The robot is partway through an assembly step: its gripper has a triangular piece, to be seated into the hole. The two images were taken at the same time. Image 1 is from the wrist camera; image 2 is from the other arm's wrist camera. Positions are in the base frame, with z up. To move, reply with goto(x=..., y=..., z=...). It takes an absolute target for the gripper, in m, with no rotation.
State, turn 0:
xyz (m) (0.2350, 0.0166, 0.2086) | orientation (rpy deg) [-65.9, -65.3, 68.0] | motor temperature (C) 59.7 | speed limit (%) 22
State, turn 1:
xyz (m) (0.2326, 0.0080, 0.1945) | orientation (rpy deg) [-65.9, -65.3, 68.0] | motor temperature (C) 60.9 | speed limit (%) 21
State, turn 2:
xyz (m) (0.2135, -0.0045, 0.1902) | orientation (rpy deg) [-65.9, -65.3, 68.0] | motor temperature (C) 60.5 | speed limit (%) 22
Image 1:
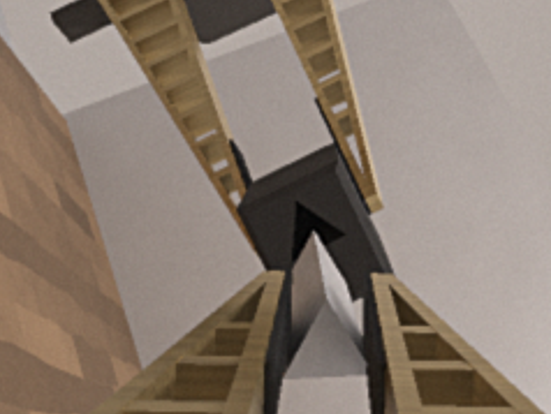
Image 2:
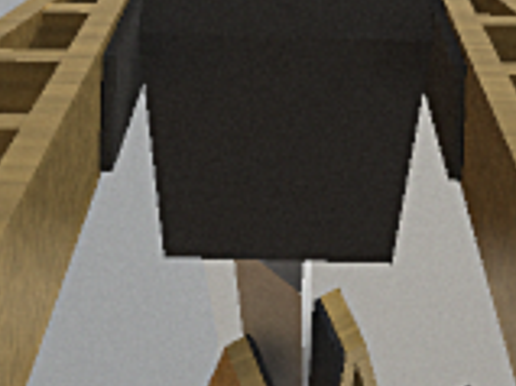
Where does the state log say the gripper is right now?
(0.2135, -0.0045, 0.1902)
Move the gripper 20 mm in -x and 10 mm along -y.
goto(x=0.1935, y=-0.0145, z=0.1902)
